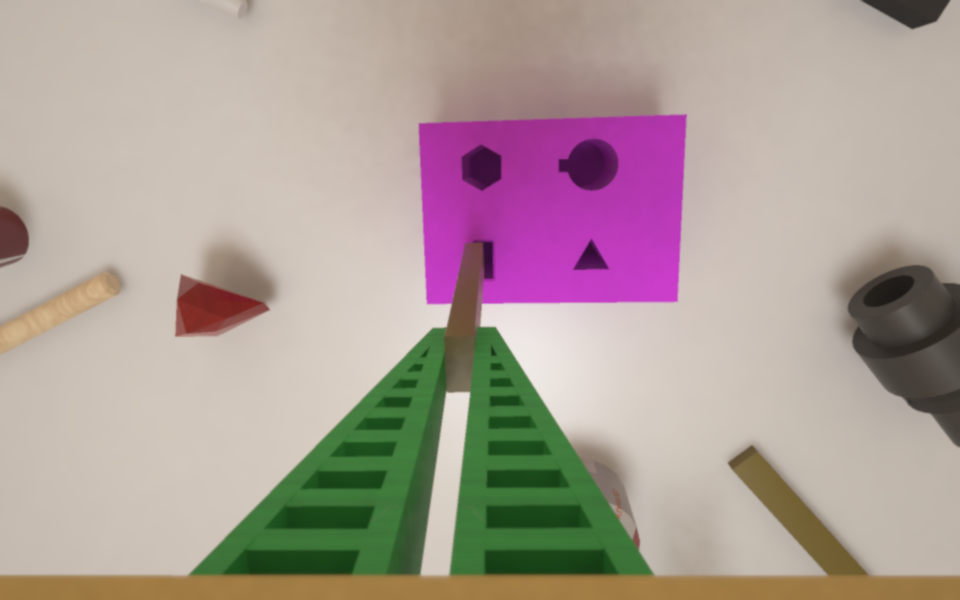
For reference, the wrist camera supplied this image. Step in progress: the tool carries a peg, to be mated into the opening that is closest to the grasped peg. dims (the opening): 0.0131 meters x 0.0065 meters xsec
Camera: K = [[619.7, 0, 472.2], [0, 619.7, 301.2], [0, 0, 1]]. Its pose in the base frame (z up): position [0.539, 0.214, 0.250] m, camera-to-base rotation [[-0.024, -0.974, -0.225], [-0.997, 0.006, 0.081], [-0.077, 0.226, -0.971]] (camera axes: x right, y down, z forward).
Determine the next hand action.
Tilt the peg's rear end 2° to the left and 5° toward the top of the picture, pivoting on its tip. Move the peg 3.0 mm to the right. Then guide it straight in.
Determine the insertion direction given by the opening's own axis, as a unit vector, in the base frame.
[0.00, 0.00, -1.00]
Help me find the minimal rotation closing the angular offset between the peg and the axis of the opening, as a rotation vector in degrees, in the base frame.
[-2, 5, 0]
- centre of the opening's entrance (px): [483, 260]
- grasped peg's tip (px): [474, 261]
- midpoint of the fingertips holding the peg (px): [464, 340]
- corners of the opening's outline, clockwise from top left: [473, 242], [492, 241], [493, 279], [474, 279]
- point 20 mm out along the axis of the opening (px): [479, 271]
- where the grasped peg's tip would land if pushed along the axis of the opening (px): [475, 259]
